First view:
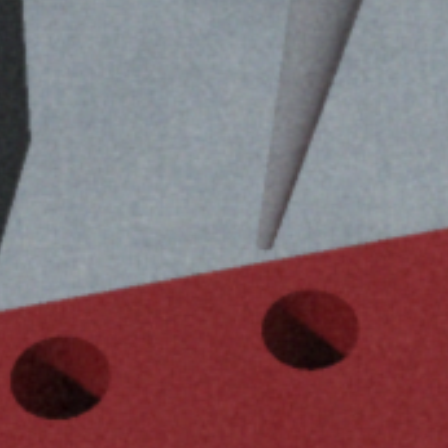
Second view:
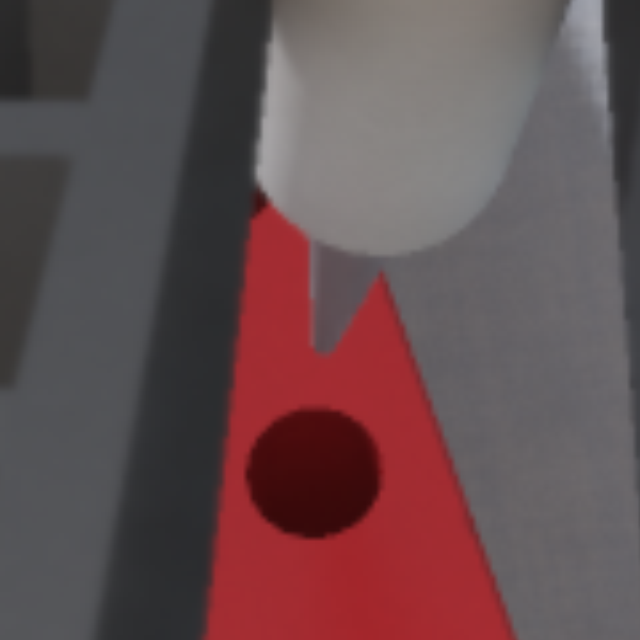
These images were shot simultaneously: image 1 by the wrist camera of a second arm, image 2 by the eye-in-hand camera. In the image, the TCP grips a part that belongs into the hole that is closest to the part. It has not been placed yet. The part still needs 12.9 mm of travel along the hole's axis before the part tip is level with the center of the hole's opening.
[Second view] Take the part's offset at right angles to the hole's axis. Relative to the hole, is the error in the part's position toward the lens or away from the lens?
Away from the lens
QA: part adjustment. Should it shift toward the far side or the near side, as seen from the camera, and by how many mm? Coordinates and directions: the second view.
Near side, 5 mm
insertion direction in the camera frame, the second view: [-0.01, 0.55, 0.84]
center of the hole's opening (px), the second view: [314, 472]
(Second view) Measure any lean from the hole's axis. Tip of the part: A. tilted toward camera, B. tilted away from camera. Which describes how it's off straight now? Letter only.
B
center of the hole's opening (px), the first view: [310, 329]
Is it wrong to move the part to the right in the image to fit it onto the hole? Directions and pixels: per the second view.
Yes
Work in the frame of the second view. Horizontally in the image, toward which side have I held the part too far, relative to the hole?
The right.
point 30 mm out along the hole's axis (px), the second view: [302, 307]
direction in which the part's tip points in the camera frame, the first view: [-0.20, 0.73, 0.66]
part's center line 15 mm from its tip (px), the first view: [289, 143]
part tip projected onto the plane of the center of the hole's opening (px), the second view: [328, 411]
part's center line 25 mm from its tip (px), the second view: [347, 249]
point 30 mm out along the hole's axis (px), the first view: [312, 147]
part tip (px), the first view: [264, 243]
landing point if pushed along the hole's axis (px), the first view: [265, 317]
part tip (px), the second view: [324, 343]
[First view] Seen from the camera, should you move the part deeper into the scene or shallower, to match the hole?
Shallower
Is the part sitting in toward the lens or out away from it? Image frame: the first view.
out
